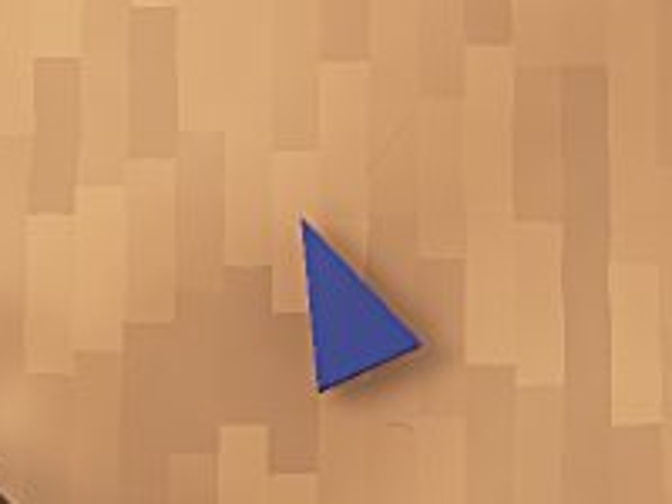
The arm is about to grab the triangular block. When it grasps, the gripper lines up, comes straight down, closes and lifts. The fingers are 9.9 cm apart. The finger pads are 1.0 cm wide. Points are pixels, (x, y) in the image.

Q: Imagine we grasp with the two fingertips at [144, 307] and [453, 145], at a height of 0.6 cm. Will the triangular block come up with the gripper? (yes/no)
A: yes
